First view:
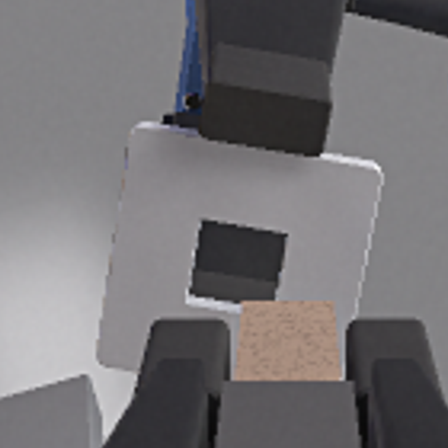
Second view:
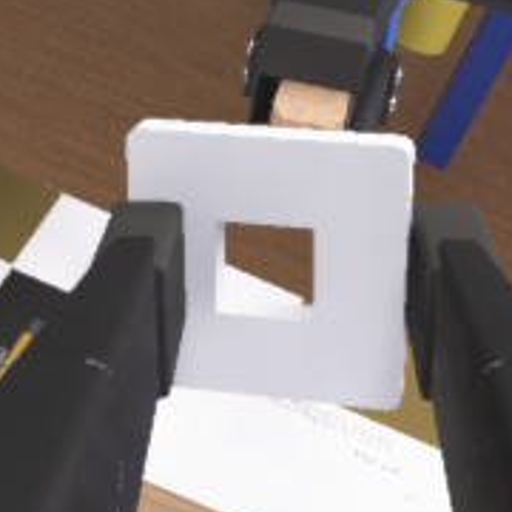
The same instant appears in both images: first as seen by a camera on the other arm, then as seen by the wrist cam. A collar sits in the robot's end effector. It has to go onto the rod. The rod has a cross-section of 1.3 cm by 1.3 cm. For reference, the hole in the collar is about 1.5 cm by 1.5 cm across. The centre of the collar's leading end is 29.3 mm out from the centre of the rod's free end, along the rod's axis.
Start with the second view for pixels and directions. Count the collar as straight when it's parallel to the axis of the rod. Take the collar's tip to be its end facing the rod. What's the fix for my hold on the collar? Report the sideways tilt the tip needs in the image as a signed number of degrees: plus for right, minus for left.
-6°
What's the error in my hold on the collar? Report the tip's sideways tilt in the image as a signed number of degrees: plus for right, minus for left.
6°
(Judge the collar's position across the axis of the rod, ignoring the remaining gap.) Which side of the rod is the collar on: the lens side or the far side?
the far side
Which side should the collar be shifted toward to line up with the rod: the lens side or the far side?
the lens side
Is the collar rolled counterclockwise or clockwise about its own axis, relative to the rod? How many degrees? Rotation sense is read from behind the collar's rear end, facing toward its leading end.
Counterclockwise, 10°
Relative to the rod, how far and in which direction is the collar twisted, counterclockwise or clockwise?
It's twisted 10° counterclockwise.
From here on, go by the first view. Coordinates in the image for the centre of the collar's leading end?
[236, 269]
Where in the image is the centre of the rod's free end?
[288, 338]
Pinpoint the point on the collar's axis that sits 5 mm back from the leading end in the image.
[238, 261]
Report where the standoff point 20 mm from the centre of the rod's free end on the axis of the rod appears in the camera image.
[288, 287]
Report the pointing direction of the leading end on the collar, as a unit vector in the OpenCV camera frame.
[-0.01, 0.22, -0.98]
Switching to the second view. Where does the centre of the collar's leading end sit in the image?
[272, 258]
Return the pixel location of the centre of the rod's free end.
[302, 146]
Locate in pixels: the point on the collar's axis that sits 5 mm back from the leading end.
[265, 271]
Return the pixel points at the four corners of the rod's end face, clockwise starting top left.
[281, 118], [331, 128], [321, 175], [272, 165]
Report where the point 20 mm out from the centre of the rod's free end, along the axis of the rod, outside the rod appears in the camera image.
[290, 186]
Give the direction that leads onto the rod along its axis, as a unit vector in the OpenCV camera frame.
[0.08, -0.29, 0.95]
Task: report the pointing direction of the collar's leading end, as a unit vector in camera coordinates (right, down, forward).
[0.18, -0.26, 0.95]
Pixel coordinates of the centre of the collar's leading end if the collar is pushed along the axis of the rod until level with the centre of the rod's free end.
[291, 190]
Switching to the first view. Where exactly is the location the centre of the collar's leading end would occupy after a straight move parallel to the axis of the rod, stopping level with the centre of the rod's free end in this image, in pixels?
[228, 340]
